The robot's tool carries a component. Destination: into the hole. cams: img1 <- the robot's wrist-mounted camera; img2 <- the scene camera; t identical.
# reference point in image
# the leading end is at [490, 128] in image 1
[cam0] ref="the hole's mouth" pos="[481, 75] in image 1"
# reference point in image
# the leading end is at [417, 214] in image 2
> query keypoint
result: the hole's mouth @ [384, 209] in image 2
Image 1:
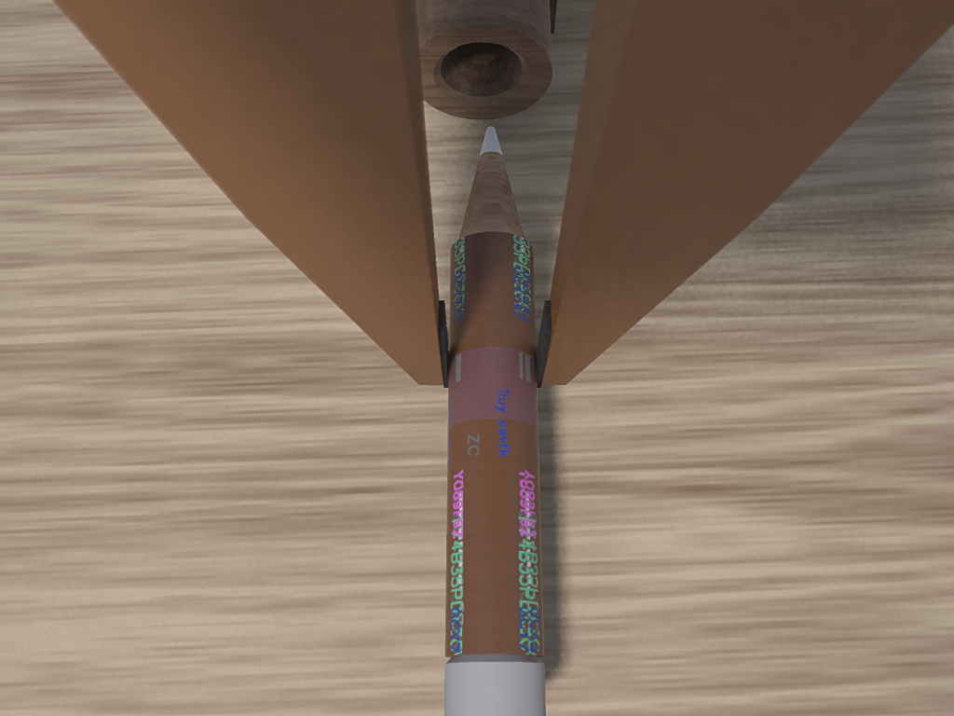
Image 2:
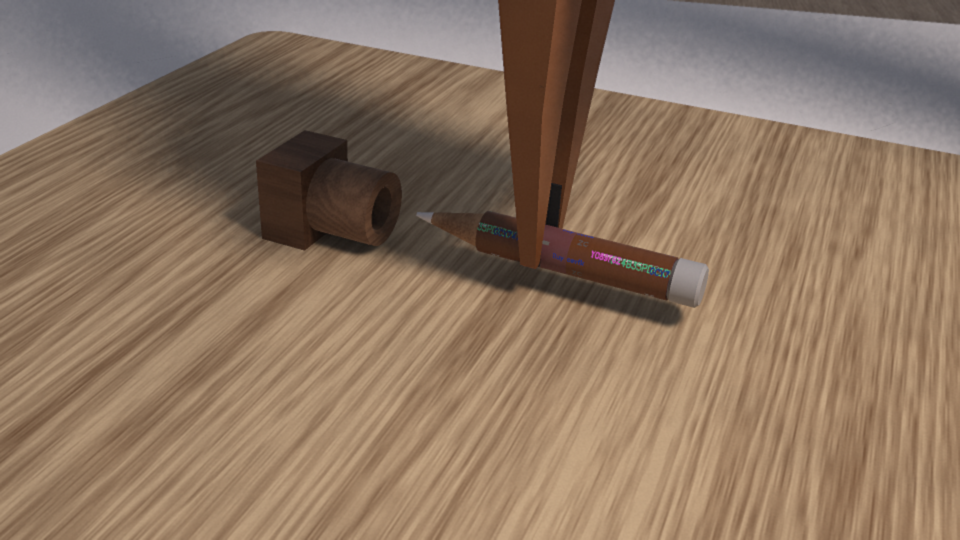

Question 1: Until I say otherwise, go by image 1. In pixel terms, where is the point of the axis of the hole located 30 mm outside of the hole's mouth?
[481, 223]
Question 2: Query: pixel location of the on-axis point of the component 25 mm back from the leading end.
[491, 257]
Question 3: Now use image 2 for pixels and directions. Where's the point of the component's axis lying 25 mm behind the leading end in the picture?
[486, 231]
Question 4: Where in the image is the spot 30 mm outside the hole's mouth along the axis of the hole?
[466, 230]
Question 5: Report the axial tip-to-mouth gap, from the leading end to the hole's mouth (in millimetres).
11.6
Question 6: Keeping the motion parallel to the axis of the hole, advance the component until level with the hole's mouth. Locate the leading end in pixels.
[386, 206]
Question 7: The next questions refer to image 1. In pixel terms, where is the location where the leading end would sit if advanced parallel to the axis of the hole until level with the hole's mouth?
[490, 74]
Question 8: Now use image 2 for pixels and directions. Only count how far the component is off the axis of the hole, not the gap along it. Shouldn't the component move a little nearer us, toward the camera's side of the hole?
Yes
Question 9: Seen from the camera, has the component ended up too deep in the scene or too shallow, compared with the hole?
Too deep
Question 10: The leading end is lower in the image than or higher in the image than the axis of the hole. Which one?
higher
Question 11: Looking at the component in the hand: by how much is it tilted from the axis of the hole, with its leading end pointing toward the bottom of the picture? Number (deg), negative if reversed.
0.0
